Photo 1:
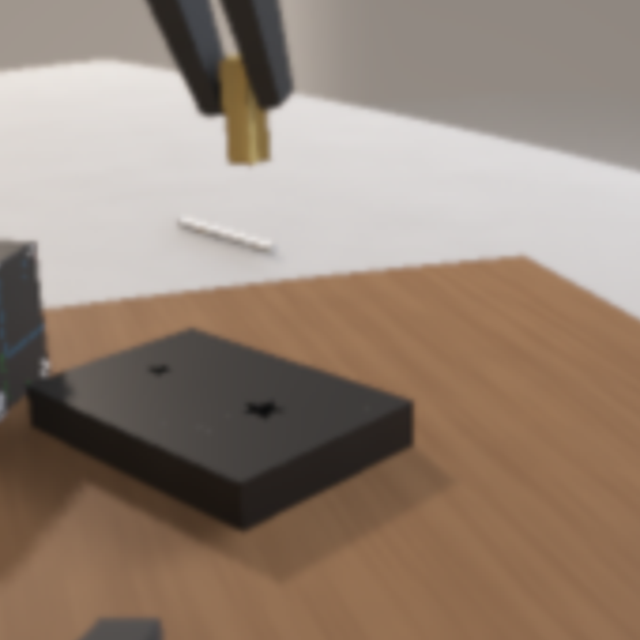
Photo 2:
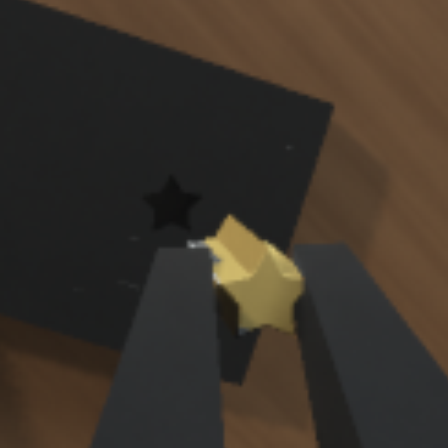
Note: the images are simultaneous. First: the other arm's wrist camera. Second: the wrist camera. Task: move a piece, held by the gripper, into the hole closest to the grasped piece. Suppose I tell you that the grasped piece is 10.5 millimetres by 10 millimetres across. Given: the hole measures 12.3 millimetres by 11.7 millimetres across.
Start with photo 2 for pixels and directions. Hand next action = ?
Tilt the piece's back end 3 degrees up in the image, pivoting on its tip. Shift the piece 1.5 mm up in the image. Then guide it straight in.
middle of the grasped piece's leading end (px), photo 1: (248, 162)
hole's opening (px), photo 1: (262, 409)
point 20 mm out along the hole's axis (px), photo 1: (259, 335)
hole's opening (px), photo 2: (171, 206)
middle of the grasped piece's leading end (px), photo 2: (227, 255)
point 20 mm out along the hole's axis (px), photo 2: (185, 215)
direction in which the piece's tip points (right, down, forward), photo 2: [-0.12, 0.01, 0.99]
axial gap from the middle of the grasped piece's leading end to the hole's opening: 63.3 mm
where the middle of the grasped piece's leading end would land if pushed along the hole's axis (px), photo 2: (169, 213)
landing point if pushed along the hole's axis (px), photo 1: (258, 411)
